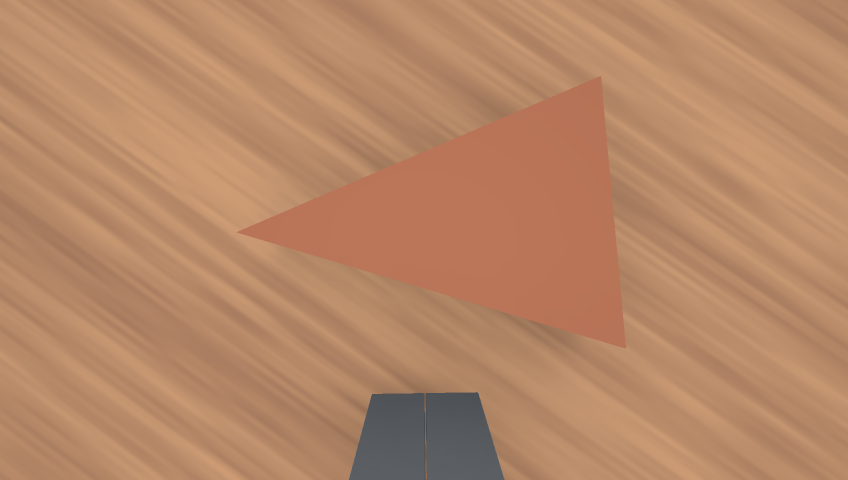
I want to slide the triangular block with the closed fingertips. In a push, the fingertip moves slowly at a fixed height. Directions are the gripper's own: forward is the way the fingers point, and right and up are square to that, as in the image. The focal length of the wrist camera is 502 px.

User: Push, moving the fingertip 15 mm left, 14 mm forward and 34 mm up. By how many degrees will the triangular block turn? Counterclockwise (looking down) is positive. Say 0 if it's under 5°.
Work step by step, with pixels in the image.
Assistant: The push goes from (425, 425) to (348, 231).
In the image, it goes mostly up.
The center of mass is at (480, 224). Projected to the push's height, it's at (476, 228).
The push's line passes left of the center of mass.
Pushing up, left of the center of mass, turns it clockwise.
Answer: -29
